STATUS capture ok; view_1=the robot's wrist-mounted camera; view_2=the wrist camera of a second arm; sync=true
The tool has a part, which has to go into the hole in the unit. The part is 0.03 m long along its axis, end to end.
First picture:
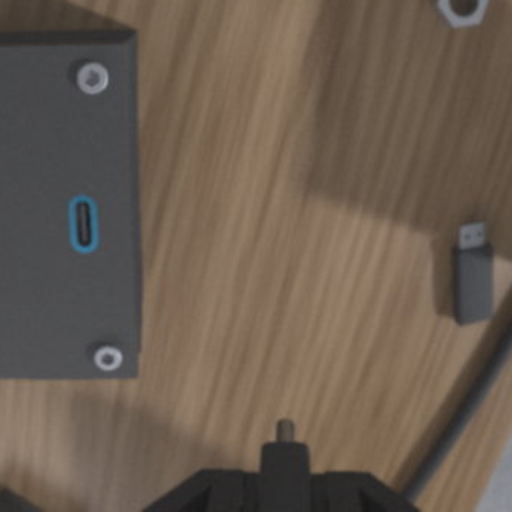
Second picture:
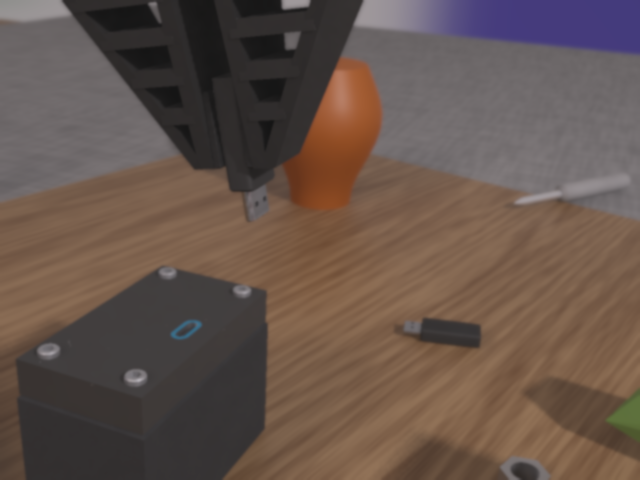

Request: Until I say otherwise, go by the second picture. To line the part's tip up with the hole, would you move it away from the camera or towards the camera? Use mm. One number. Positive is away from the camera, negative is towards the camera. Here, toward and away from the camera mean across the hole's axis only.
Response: +28.9
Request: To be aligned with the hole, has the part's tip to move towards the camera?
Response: no
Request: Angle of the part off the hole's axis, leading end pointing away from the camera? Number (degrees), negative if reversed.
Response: -5
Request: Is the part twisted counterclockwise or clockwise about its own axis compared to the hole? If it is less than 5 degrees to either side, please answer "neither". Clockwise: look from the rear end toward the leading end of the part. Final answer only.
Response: neither
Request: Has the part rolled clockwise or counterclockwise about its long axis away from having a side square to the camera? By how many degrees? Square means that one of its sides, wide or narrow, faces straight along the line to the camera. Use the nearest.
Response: clockwise, 30 degrees
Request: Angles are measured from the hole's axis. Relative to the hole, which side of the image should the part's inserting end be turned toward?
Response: Left
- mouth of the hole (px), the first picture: (83, 224)
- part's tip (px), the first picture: (285, 441)
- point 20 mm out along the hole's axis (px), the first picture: (70, 266)
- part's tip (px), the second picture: (257, 216)
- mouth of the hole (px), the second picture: (186, 329)
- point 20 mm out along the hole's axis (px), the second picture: (185, 261)
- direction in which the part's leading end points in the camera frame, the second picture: [0.12, 0.94, 0.32]
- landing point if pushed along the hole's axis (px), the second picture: (253, 388)
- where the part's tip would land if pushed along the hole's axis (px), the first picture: (243, 304)
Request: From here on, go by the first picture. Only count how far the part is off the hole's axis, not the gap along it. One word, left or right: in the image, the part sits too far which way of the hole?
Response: right
